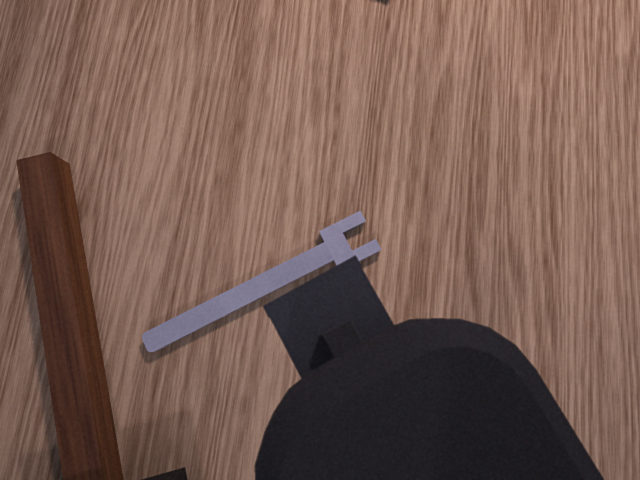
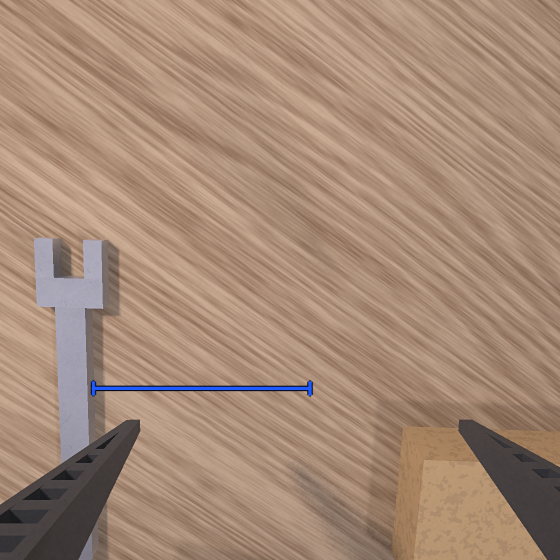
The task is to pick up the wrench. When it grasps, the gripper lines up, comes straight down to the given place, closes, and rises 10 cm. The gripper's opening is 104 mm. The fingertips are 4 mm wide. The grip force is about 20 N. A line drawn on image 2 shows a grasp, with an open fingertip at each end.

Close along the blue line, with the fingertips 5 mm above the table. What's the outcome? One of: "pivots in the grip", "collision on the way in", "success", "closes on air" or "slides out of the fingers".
collision on the way in
